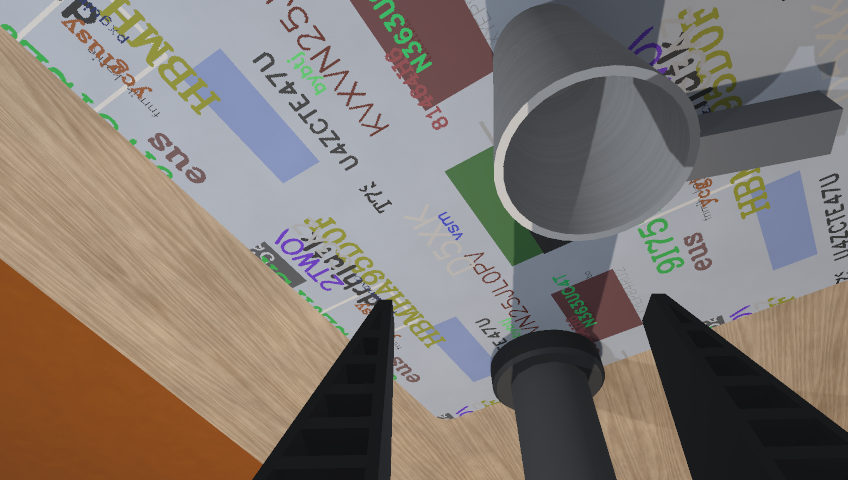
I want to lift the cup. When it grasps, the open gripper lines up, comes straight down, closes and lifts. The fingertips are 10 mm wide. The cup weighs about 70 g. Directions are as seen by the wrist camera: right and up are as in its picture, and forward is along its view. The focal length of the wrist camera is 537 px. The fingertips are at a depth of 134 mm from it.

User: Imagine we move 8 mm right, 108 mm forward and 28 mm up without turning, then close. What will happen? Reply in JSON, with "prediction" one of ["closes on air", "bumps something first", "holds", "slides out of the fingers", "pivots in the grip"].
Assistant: {"prediction": "bumps something first"}

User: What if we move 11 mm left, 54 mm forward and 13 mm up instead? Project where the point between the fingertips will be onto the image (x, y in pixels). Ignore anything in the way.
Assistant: [461, 253]

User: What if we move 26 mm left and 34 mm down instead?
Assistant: [413, 446]

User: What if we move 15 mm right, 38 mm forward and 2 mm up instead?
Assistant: [544, 290]

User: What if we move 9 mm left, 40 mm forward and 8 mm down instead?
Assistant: [470, 319]

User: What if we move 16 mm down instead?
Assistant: [519, 372]

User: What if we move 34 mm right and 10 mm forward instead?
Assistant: [640, 305]

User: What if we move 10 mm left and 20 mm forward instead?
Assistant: [474, 301]

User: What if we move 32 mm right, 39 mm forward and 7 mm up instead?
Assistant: [596, 272]
